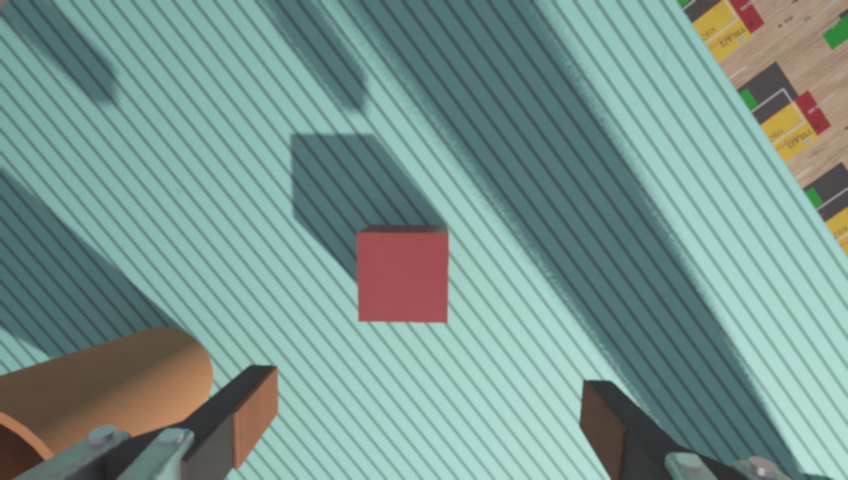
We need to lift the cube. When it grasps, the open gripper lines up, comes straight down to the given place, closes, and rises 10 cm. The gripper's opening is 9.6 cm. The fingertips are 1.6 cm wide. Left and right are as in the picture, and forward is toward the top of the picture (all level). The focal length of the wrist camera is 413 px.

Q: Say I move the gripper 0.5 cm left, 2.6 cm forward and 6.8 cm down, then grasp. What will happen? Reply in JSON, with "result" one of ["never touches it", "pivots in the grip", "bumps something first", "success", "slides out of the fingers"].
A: {"result": "success"}
